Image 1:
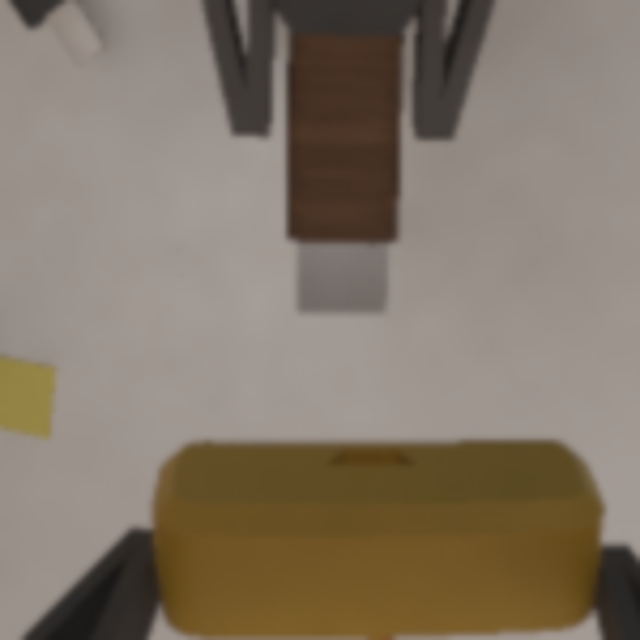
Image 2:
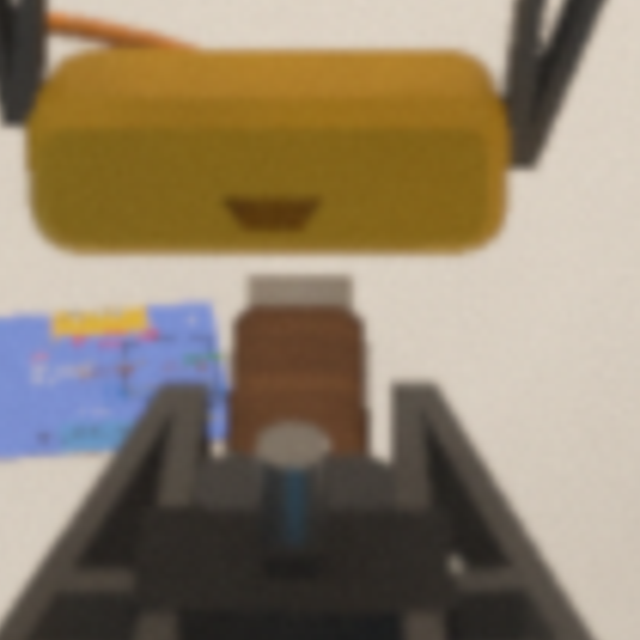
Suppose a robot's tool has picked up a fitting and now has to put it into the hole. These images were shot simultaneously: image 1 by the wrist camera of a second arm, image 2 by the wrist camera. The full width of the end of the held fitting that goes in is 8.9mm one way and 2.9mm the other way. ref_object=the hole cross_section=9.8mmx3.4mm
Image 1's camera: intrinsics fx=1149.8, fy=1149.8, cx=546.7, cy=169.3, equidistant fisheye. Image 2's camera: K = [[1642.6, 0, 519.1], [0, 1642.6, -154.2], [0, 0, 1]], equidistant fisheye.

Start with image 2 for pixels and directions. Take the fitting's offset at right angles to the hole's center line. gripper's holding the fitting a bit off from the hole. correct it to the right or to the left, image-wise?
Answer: to the left
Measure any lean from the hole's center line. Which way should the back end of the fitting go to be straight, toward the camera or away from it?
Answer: Toward the camera, by 6°.
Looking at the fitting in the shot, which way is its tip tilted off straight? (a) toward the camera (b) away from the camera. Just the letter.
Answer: a
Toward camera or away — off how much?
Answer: 2 mm toward the camera.
